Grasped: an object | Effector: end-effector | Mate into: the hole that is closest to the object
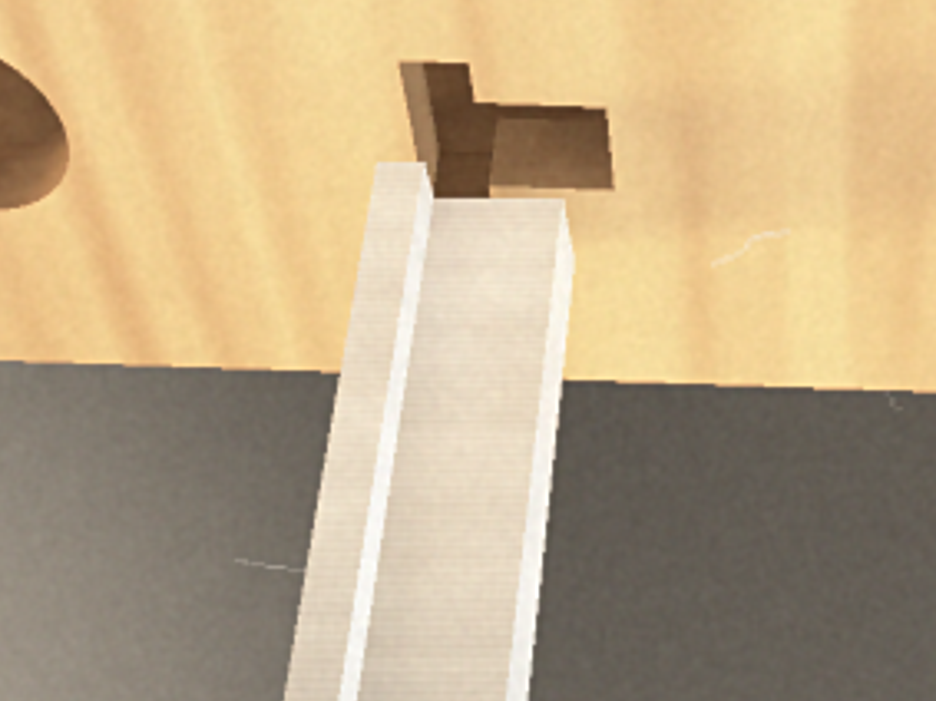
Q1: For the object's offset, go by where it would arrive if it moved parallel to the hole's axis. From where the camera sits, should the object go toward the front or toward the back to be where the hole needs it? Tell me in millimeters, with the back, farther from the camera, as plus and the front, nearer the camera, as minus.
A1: -2.7 mm
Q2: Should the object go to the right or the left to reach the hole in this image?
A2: The right
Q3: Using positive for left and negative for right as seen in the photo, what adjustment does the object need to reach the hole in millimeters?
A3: -0.8 mm
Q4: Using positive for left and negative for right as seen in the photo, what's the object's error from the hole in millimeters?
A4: +0.8 mm
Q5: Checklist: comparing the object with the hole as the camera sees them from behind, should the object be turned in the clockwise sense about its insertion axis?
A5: Yes
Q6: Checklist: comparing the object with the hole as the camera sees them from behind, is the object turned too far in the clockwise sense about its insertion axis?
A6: No
